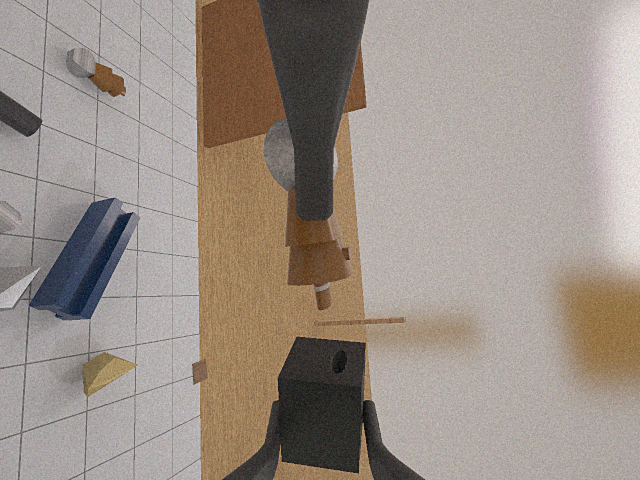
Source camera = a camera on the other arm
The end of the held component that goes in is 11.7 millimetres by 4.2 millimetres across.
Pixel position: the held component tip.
(325, 305)
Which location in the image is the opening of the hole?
(339, 360)
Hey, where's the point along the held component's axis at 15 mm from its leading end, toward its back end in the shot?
(318, 256)
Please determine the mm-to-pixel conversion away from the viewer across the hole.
1.9
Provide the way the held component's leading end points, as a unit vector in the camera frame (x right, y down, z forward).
[0.14, 0.99, 0.06]
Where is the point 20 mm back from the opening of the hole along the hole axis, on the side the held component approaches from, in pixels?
(340, 302)
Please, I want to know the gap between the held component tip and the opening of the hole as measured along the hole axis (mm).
18.2
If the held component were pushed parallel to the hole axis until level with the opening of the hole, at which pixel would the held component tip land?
(325, 357)
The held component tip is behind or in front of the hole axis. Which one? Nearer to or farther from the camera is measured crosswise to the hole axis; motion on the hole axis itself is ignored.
Behind
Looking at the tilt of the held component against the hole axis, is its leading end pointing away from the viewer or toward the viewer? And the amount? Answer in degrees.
13° toward
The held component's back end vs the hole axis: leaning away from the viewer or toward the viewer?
Away
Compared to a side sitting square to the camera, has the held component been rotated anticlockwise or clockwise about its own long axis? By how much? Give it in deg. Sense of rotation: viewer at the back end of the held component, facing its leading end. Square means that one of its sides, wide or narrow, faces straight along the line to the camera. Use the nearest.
14° clockwise
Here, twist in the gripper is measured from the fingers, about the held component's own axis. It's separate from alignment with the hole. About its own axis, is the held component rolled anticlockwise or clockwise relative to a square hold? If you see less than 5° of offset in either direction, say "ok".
Clockwise
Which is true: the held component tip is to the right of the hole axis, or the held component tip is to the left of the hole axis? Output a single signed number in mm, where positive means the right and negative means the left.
-4.5
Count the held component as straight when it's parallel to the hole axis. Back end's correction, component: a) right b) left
a
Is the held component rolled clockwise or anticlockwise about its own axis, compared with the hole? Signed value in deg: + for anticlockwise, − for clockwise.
-1
